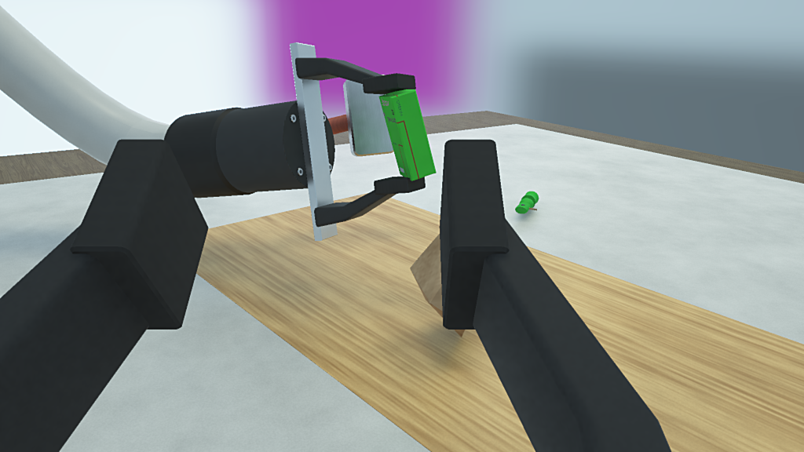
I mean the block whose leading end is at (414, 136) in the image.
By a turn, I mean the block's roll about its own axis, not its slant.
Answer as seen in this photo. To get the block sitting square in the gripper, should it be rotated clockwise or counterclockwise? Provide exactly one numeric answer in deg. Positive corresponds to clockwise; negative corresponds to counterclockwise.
+11.2
